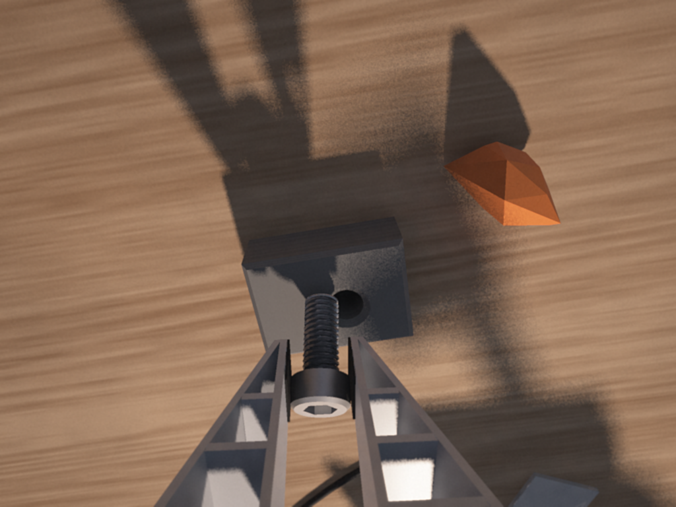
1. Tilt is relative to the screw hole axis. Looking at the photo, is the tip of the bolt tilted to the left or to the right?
To the right.
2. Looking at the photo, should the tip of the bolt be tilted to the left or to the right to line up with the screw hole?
To the left.
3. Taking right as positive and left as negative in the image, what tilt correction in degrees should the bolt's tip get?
-2°
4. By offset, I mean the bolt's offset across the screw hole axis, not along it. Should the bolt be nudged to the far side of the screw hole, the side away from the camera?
Yes
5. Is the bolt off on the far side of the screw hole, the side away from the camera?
No
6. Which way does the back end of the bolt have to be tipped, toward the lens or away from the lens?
Toward the lens
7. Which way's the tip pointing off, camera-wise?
Toward the camera.
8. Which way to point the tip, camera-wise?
Away from the camera.
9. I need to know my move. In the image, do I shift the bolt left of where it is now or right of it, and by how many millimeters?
Right of it, 7.3 mm
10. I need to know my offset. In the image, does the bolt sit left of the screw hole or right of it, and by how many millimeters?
Left of it, 7.3 mm
